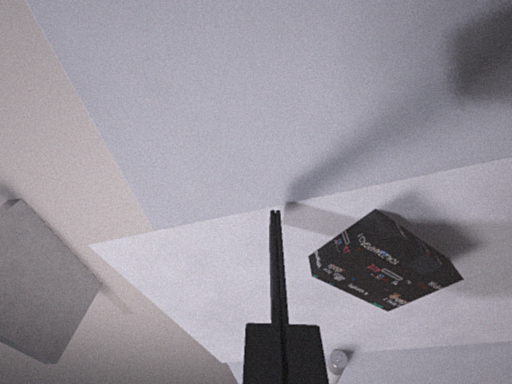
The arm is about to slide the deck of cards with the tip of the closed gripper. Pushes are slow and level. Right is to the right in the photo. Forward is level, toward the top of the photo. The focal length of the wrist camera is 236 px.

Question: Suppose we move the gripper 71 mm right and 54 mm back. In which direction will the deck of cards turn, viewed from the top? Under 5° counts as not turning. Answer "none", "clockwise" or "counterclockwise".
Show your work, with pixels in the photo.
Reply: The push goes from (274, 221) to (363, 273).
In the photo, it goes mostly right.
The center of mass is at (382, 267).
The push's line passes below the center of mass.
Pushing right, below the center of mass, turns it counterclockwise.
Answer: counterclockwise
